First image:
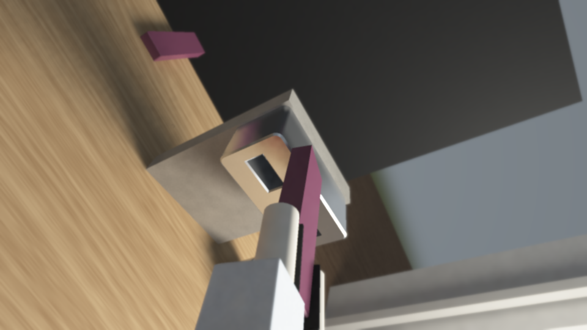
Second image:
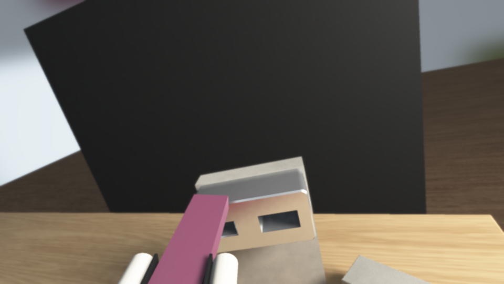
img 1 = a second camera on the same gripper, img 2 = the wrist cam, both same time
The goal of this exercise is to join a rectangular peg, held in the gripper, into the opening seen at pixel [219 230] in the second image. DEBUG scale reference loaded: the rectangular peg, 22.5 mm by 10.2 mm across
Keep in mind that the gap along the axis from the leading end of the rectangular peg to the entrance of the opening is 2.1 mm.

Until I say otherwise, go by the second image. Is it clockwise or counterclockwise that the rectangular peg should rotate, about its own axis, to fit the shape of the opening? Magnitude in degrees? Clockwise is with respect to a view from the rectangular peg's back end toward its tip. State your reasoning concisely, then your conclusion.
Across its tip, its midline runs from (196, 200) to (227, 201)
Matched to the opening, that would run from (196, 203) to (227, 198)
So it's rolled about 14° clockwise
Answer: Counterclockwise, 14°
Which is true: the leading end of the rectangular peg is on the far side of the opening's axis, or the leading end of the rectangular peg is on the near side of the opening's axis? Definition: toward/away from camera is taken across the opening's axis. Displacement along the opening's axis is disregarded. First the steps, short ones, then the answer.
The second image: tip at (211, 201), opening at (219, 230)
The first image: tip at (307, 163), opening at (265, 174)
Let g be the gap along the axis, d the offset away from the second image's camera, and s the offset to the right in the second image
s ≈ -11.8 mm
In the second image it looks -16.4 mm out along the axis: 0.64 g + 0.77 d + 0.04 s = -16.4
In the first image it looks 19.0 mm across the axis (right is positive): -0.97 d + 0.24 s = 19.0
Solving: g = 2.2 mm, d = -22.5 mm
Answer: Near side
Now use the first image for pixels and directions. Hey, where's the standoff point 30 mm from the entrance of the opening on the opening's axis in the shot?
(253, 212)
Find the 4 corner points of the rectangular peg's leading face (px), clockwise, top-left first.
(293, 148), (311, 145), (320, 178), (304, 180)
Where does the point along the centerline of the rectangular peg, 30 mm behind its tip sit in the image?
(300, 203)
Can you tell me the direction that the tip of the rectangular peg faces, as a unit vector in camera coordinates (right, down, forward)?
[0.13, -0.59, 0.80]
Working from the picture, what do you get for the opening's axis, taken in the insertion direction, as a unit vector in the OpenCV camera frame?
[0.12, -0.58, 0.80]
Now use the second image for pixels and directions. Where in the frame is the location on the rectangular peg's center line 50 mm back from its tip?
(189, 258)
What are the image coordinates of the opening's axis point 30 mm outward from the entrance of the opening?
(210, 263)
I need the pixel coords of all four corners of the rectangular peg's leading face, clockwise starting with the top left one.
(195, 194), (227, 195), (227, 207), (196, 206)
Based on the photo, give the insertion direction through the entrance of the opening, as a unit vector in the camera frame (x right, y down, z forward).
[0.08, -0.34, 0.94]
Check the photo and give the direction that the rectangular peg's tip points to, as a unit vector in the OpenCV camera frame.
[0.08, -0.35, 0.93]
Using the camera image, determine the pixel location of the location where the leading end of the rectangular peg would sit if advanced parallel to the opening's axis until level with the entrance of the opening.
(212, 199)
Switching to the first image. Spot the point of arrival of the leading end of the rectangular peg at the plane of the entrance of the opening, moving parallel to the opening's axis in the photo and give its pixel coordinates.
(307, 161)
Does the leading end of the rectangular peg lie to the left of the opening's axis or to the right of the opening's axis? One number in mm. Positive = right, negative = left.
20.5
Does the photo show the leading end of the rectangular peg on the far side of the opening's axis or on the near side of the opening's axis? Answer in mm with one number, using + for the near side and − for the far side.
15.0
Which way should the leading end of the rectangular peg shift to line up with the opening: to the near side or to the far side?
Far side
